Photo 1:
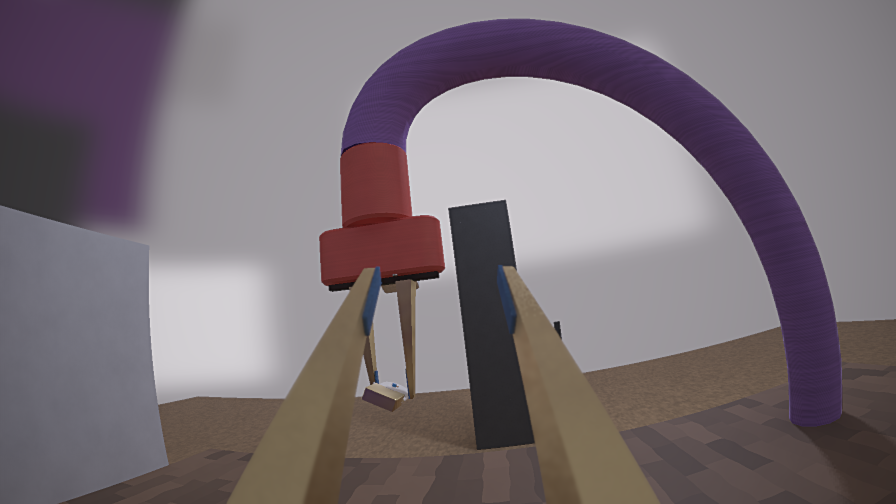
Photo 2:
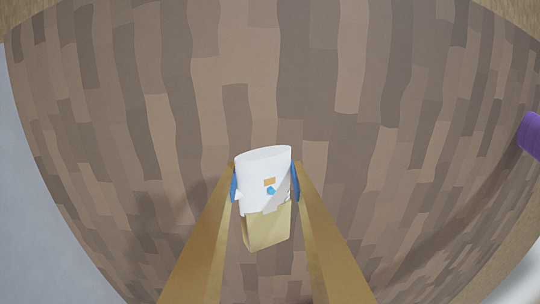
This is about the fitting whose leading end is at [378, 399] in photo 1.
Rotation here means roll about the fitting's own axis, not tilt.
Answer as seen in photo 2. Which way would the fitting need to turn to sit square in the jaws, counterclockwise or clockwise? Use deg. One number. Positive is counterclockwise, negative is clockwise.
-26
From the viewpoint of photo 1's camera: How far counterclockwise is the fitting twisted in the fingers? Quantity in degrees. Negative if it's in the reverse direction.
-26
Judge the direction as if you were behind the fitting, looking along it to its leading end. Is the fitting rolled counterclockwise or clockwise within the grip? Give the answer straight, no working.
counterclockwise
